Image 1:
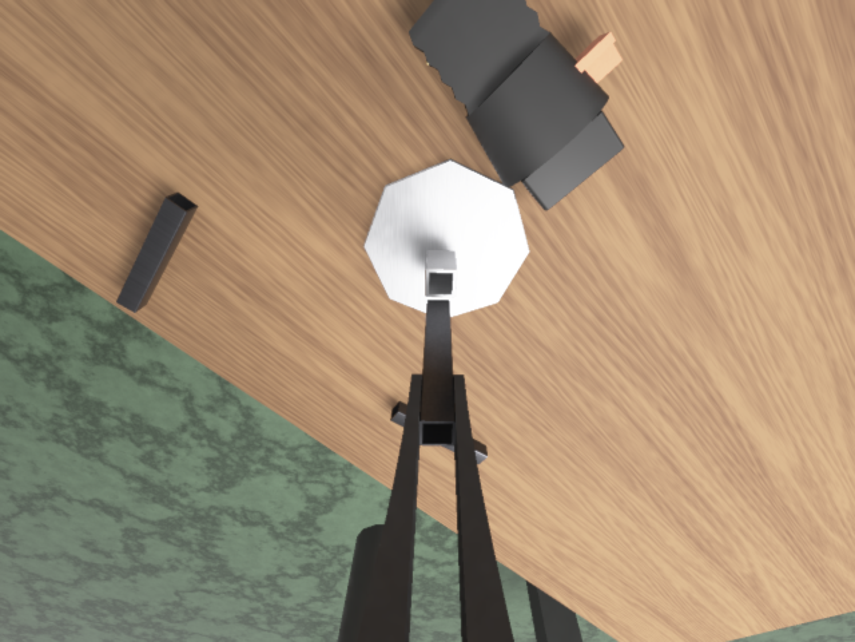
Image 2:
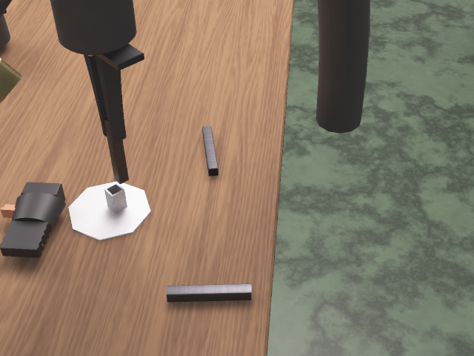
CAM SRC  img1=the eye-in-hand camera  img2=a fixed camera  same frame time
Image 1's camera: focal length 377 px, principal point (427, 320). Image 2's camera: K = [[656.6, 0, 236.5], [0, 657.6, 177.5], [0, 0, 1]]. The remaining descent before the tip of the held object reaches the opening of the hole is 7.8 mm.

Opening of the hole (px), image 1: (440, 283)
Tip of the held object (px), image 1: (438, 309)
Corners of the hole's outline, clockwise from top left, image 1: (429, 272), (453, 273), (452, 294), (428, 294)
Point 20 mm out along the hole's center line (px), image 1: (441, 306)
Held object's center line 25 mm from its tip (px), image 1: (437, 342)
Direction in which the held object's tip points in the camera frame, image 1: [0.03, -0.53, 0.85]
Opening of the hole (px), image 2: (114, 189)
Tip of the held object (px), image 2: (121, 179)
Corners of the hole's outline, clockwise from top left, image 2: (106, 189), (116, 183), (122, 189), (112, 194)
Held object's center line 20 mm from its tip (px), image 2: (118, 162)
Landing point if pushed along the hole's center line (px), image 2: (122, 185)
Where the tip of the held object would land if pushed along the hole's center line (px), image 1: (438, 300)
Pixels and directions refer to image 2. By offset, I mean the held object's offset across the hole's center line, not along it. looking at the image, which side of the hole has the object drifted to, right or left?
right
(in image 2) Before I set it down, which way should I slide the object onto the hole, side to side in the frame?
Left
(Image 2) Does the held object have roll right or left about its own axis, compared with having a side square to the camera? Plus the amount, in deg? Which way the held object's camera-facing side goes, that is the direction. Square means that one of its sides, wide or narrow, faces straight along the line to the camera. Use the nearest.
Hard to tell from this view: probably between 19° right and 52° right. I'd look again from closer, or from another side.
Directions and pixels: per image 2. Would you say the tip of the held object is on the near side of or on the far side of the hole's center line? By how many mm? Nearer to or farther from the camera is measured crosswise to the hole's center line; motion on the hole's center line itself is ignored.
Far side, 3 mm
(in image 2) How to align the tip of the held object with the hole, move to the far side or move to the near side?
Near side
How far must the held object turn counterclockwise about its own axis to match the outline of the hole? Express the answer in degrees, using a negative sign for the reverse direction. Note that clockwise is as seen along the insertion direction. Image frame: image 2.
-1
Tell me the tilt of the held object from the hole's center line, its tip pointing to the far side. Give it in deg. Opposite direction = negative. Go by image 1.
0
